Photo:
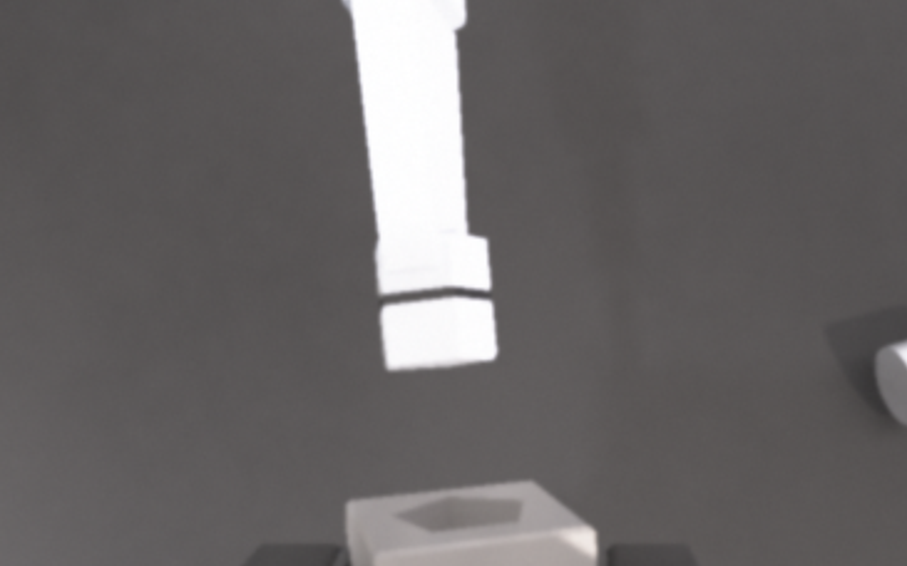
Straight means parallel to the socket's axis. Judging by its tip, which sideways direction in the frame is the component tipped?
Right
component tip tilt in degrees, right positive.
2
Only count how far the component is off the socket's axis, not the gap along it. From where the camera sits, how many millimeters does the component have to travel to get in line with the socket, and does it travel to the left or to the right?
1.7 mm, to the right
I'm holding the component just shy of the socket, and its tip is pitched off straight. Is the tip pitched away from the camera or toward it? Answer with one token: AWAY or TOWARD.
TOWARD
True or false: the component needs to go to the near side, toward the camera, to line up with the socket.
True
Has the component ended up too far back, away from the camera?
Yes
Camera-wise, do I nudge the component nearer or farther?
nearer
